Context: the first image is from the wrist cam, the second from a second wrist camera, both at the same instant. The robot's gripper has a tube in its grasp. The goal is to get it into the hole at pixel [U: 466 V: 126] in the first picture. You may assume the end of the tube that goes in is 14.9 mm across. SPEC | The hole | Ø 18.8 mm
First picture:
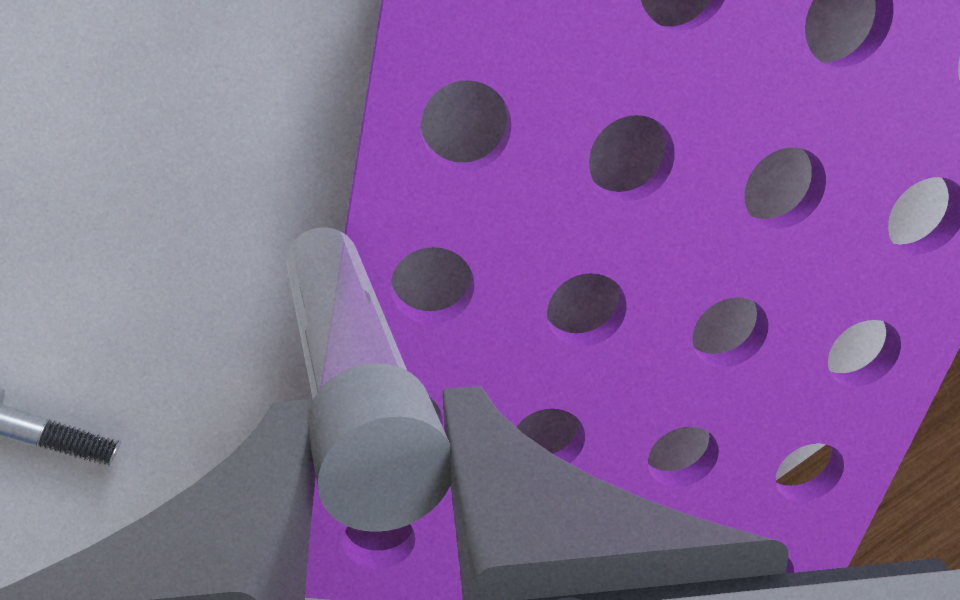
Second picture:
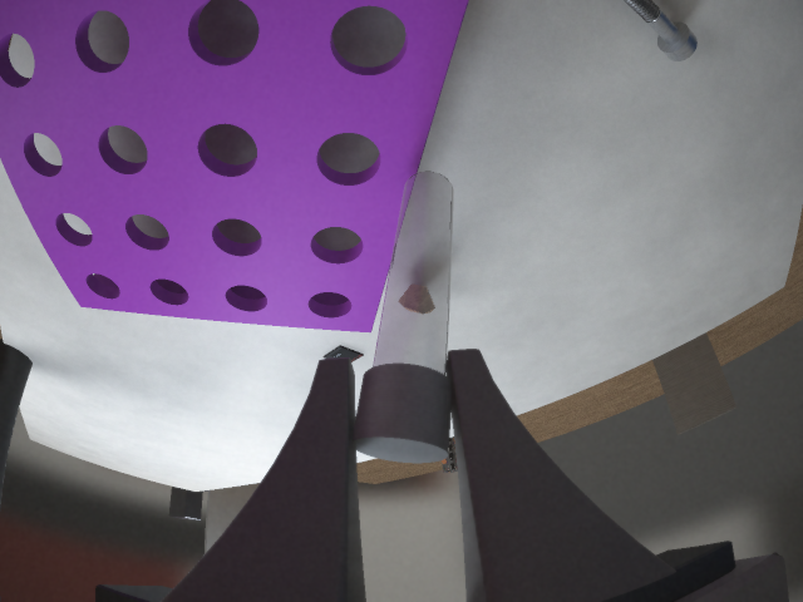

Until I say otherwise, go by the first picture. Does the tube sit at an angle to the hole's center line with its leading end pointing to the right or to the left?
left
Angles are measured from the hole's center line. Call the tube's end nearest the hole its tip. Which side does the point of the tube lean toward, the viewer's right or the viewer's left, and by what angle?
The viewer's left, 10.2°
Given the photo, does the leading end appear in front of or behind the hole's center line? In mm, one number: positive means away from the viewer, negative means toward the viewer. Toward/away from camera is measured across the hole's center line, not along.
26.8
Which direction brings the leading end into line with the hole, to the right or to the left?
right
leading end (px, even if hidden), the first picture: (322, 259)
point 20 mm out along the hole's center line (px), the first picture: (476, 151)
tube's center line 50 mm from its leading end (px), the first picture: (357, 375)
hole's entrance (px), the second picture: (336, 246)
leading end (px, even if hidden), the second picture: (428, 189)
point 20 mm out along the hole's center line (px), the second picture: (334, 290)
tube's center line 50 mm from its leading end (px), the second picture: (413, 331)
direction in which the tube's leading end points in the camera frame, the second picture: [0.12, -0.79, 0.60]
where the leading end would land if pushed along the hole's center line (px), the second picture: (427, 181)
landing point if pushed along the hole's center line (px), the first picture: (323, 252)
